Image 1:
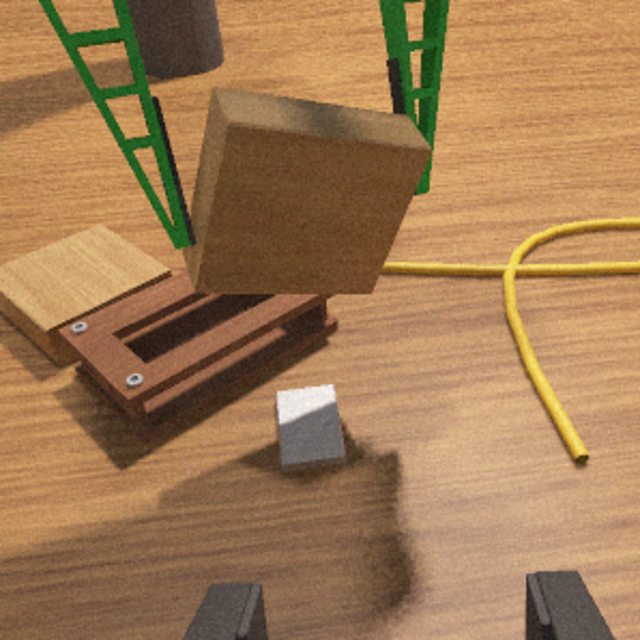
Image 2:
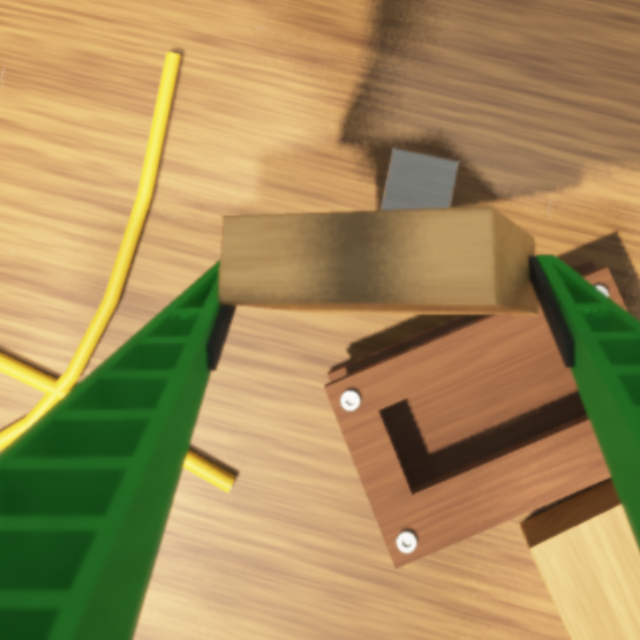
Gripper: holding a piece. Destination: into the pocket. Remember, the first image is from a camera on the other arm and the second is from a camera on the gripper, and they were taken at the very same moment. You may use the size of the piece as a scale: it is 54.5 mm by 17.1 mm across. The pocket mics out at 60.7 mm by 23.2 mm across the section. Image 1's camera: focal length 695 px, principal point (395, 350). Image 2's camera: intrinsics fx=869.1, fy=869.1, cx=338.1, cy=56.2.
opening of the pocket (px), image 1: (205, 309)
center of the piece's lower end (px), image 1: (280, 275)
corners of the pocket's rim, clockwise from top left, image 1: (111, 333), (255, 262), (292, 286), (146, 364)
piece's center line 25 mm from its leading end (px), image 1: (301, 207)
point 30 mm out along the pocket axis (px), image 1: (188, 236)
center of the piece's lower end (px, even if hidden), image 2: (422, 277)
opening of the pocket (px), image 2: (498, 408)
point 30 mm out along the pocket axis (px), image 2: (516, 440)
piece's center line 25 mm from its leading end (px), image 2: (391, 268)
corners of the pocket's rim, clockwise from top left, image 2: (378, 410), (583, 323), (620, 406), (412, 494)
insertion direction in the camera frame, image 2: [0.04, 0.14, 0.99]
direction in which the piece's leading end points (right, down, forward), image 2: [0.35, 0.30, 0.89]
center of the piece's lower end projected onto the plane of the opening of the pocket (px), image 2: (416, 264)
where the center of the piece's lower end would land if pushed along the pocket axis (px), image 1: (292, 356)
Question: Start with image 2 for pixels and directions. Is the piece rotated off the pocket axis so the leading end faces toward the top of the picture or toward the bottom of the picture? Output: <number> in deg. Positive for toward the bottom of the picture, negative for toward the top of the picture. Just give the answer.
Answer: 10
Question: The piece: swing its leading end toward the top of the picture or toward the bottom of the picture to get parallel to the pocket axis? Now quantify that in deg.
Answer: 10 degrees up
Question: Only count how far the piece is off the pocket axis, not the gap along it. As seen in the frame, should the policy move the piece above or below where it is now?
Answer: Below
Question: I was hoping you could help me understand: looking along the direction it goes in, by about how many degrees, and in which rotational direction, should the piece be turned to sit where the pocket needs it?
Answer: 22° counterclockwise
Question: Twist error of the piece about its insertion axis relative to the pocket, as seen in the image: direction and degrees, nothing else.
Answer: clockwise 22°
